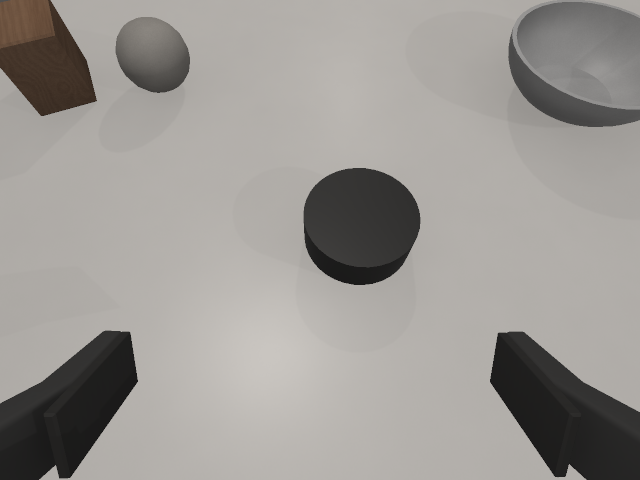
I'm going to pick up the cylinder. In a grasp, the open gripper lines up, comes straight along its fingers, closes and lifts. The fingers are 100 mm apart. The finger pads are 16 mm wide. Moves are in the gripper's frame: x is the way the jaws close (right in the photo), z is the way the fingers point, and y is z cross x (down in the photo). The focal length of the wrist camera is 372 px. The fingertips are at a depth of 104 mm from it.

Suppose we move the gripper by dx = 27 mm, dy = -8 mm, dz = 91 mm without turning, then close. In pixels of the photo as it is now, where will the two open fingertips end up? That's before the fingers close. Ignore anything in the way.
(270, 238) and (467, 239)

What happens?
It slips out as the fingers close.

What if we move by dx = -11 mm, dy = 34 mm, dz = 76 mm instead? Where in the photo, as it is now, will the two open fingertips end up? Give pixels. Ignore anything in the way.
(193, 325) and (393, 326)
